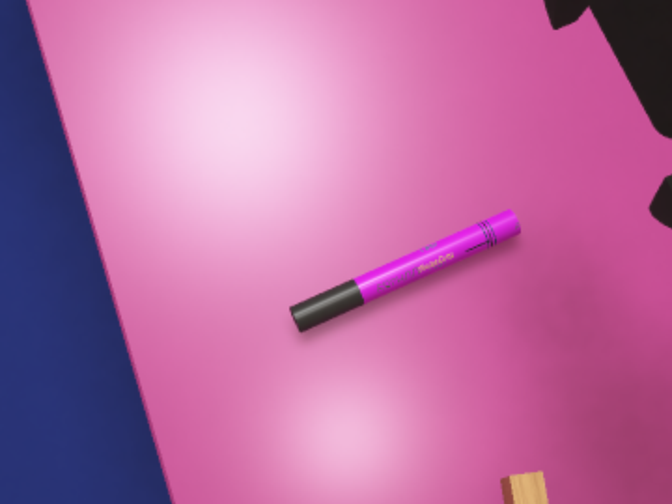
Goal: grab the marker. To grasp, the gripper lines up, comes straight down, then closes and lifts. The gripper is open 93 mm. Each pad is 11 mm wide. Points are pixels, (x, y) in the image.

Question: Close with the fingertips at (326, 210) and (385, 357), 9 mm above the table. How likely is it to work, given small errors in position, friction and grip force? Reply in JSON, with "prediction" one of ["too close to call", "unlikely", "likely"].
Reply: {"prediction": "too close to call"}
